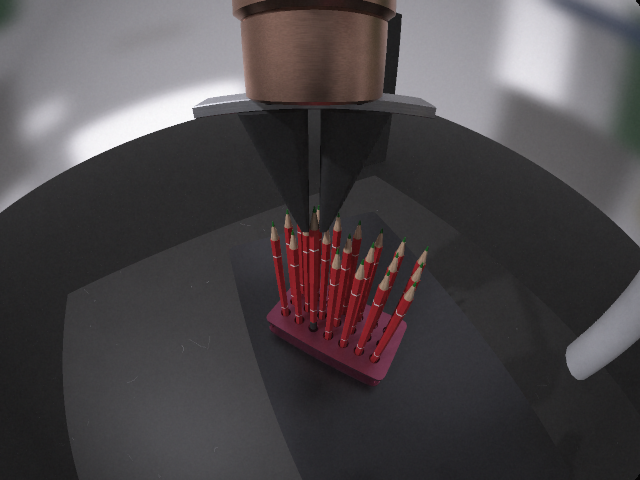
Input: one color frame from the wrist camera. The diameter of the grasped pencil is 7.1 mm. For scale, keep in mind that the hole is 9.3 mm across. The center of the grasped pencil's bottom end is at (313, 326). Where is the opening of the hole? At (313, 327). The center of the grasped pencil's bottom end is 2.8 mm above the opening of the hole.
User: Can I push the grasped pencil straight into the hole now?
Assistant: Yes. It's lined up and straight, so guide it straight in.
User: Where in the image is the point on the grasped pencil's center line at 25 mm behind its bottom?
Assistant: (313, 314)
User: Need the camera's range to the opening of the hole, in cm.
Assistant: 25.5 cm
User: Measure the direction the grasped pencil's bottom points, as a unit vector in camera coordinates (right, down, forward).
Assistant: [-0.01, 0.74, 0.67]
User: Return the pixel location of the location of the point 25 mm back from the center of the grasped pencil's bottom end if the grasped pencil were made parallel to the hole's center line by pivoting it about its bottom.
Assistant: (313, 314)
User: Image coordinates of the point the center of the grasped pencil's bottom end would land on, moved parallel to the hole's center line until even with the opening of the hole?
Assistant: (313, 328)
